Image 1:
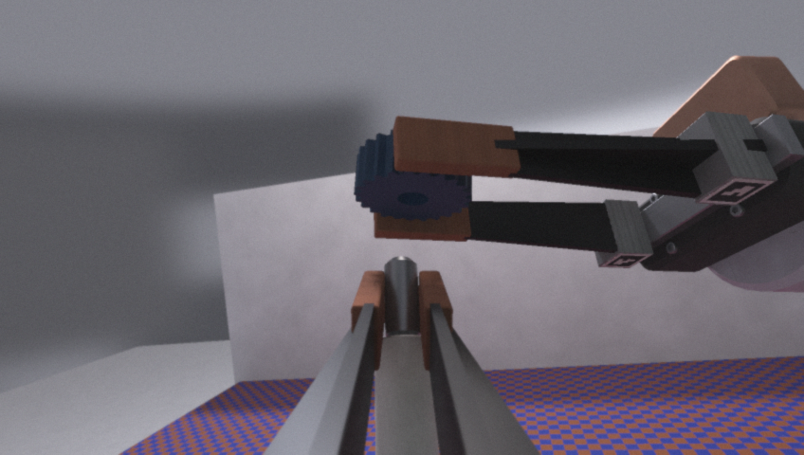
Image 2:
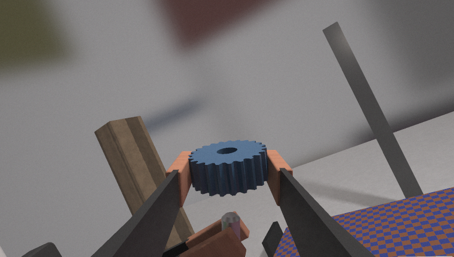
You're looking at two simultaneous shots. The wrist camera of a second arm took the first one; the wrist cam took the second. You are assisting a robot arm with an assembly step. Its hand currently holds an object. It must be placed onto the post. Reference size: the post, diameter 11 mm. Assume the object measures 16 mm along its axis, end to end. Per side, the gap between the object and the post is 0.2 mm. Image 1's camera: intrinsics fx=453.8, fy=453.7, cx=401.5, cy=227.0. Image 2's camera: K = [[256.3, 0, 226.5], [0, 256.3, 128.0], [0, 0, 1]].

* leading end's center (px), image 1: (412, 199)
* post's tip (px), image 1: (400, 260)
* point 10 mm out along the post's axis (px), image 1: (399, 233)
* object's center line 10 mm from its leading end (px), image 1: (413, 174)
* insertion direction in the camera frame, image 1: [0.03, 0.89, -0.45]
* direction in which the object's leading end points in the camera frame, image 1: [-0.04, 0.93, -0.36]
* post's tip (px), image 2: (230, 214)
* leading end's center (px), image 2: (230, 178)
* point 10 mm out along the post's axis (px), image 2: (230, 198)
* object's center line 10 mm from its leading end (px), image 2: (228, 161)
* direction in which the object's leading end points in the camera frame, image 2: [0.13, 0.97, 0.20]
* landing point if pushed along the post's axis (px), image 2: (231, 219)
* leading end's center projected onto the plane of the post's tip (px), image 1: (416, 261)
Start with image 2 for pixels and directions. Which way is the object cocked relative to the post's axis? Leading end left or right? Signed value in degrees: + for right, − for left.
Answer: 6
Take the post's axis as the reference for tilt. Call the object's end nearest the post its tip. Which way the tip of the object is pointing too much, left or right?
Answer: It points too much to the right.
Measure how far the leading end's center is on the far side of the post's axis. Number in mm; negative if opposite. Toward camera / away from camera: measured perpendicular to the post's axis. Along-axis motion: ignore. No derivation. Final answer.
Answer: -5
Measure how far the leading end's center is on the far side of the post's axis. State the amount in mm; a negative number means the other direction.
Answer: -5
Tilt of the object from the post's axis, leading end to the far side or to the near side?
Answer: far side
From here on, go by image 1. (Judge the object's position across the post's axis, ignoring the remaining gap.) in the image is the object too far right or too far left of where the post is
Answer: too far right
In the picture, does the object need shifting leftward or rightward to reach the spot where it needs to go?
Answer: It needs shifting leftward.
